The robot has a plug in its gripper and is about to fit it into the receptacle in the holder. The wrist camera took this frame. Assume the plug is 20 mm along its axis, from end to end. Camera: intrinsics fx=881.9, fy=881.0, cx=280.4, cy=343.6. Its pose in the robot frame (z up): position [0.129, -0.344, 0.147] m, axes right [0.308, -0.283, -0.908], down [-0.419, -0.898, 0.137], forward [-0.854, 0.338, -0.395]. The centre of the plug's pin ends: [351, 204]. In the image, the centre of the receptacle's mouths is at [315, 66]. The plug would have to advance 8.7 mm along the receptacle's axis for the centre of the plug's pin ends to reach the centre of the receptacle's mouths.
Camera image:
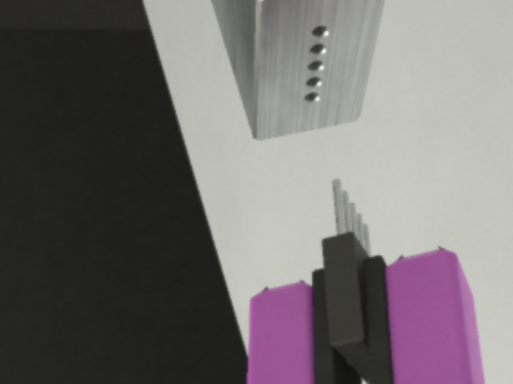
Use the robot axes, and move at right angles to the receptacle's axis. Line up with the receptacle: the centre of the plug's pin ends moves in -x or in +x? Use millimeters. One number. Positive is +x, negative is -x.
13
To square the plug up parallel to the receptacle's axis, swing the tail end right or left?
right
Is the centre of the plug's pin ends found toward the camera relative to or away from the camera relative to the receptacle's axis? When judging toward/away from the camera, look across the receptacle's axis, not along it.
away
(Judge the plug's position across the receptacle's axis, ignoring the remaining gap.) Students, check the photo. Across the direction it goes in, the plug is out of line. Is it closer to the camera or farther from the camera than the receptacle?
Farther
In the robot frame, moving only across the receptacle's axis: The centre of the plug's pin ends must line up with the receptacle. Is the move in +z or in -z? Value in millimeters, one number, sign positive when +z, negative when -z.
7
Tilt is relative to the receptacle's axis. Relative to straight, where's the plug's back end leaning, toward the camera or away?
It's leaning toward the camera.
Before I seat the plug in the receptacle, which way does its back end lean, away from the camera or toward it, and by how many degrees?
Toward the camera, by 6.4 degrees.
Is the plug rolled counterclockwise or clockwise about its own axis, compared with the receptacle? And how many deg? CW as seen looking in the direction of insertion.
24.6° counterclockwise
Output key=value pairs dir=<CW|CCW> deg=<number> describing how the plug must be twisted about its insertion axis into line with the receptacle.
dir=CW deg=24.6
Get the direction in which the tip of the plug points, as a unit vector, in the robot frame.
[0.01, 0.97, -0.24]
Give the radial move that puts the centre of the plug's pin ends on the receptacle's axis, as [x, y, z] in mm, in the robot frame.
[13.1, 0.2, 6.9]
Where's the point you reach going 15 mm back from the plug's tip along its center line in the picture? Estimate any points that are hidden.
[362, 321]
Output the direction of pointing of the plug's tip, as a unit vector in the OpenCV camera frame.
[-0.05, -0.91, 0.42]
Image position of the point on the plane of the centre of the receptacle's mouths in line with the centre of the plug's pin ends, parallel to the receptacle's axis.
[330, 142]
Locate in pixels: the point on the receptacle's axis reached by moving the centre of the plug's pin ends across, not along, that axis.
[339, 135]
